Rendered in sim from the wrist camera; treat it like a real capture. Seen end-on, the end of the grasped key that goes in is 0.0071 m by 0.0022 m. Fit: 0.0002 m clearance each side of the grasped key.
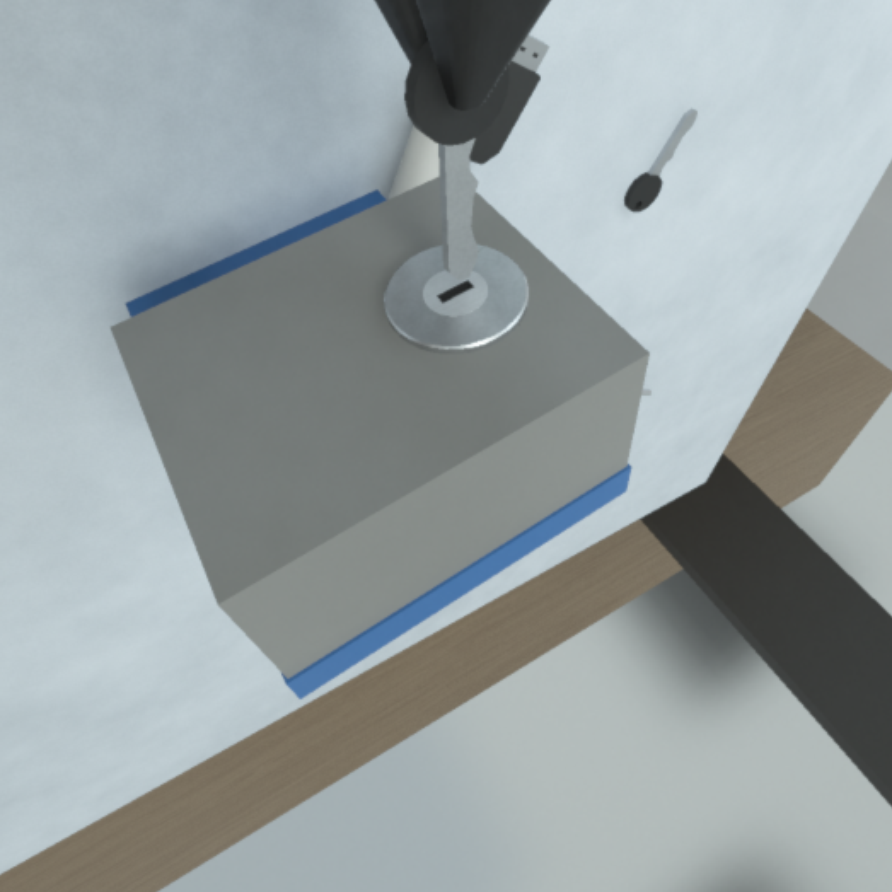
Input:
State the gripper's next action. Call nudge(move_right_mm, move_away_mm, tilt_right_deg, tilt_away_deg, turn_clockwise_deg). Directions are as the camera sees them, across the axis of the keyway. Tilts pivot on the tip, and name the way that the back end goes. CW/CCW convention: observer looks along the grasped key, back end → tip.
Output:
nudge(-1.6, -2.3, -4, -8, 1)
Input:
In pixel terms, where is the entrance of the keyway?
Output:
(455, 291)
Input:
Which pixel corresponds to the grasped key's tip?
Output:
(461, 276)
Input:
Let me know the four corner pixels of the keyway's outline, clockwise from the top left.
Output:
(436, 295), (467, 279), (474, 287), (442, 303)
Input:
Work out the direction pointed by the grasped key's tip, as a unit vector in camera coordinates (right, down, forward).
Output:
[0.04, 0.74, 0.67]
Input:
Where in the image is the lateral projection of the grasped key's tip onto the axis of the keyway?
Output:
(454, 285)
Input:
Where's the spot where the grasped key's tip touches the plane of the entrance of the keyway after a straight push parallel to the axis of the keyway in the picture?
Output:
(462, 282)
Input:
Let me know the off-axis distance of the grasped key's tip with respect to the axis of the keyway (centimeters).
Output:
0.3 cm
